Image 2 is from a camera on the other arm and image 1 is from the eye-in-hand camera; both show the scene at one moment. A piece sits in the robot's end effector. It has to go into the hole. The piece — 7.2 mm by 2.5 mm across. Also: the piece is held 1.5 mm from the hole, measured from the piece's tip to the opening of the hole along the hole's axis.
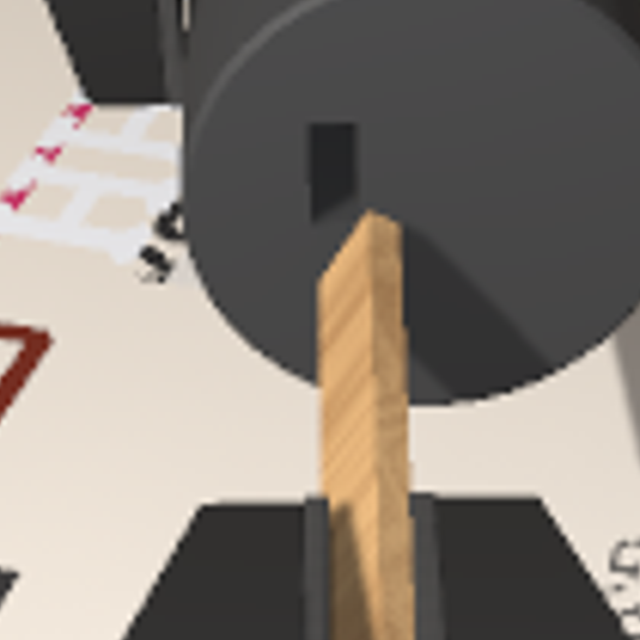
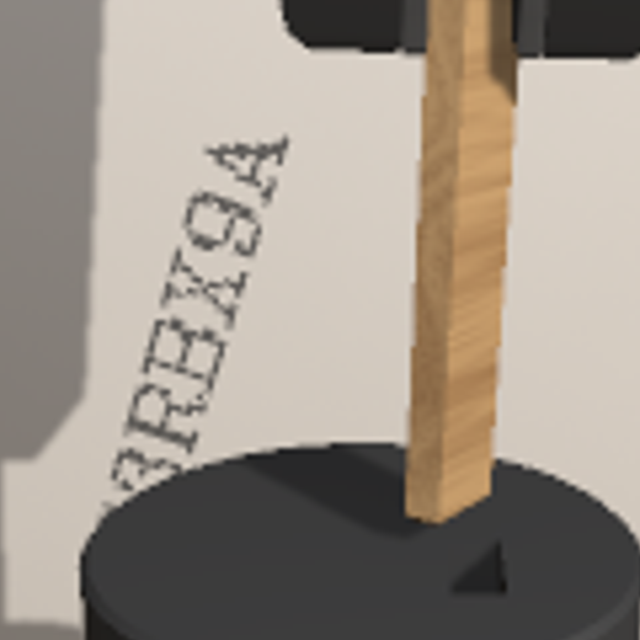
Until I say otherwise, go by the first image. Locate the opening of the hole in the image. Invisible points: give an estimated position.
(333, 173)
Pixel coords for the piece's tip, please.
(359, 248)
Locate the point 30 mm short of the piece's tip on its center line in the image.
(366, 544)
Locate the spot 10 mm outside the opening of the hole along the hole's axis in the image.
(338, 251)
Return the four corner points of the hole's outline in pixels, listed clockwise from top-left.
(306, 123), (356, 121), (359, 221), (311, 223)
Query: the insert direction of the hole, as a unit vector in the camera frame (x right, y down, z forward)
[-0.05, -0.67, 0.74]
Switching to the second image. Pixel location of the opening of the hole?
(475, 566)
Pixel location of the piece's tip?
(447, 510)
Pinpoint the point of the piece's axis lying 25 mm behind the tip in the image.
(470, 106)
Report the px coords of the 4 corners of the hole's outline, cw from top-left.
(445, 539), (499, 539), (507, 595), (450, 595)
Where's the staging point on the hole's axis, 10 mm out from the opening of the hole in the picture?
(481, 417)
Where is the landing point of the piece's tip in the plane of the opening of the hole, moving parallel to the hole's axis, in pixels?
(447, 531)
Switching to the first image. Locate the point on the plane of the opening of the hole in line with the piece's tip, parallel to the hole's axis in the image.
(358, 237)
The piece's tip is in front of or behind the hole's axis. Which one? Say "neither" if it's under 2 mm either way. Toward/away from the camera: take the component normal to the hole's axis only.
Behind
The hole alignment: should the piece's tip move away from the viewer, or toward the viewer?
Toward
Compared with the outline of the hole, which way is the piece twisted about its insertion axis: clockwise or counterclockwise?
It's twisted clockwise.
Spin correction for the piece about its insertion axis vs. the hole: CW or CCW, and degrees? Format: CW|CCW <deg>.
CCW 31
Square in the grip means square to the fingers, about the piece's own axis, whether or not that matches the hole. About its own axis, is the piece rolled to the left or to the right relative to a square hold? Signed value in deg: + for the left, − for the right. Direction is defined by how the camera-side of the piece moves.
-31
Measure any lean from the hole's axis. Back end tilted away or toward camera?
away
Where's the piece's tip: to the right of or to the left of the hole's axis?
Right
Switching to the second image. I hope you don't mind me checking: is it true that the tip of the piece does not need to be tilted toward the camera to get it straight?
Yes
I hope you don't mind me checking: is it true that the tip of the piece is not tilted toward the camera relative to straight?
No
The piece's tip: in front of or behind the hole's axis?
Behind
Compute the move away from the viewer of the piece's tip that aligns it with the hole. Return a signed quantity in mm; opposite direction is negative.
-5.3
